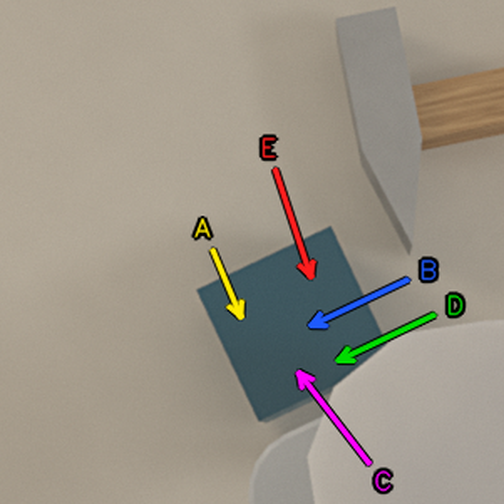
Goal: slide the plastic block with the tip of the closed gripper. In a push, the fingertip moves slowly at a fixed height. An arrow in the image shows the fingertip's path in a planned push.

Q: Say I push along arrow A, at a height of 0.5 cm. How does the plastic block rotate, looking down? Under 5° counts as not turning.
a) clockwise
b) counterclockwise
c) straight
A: b
